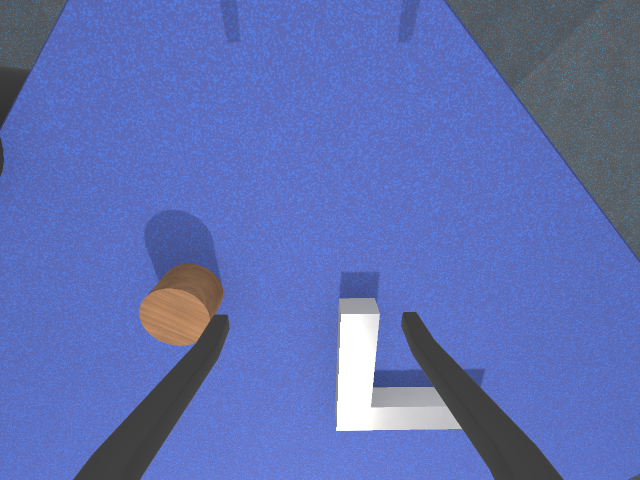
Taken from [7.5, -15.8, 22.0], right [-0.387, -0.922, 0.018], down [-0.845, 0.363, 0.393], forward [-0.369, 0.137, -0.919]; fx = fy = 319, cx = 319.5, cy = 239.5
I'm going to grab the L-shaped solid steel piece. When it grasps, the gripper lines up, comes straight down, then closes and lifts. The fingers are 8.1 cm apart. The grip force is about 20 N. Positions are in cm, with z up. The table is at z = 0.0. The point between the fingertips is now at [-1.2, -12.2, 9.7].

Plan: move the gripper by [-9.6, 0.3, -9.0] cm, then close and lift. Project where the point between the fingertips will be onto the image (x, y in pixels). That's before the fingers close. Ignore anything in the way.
[356, 341]

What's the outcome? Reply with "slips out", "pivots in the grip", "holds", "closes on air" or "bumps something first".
pivots in the grip

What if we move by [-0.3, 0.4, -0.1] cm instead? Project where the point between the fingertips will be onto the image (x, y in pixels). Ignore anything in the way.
[310, 328]

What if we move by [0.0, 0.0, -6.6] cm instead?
[315, 258]

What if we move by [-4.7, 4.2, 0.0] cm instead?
[277, 412]

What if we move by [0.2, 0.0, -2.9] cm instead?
[314, 285]
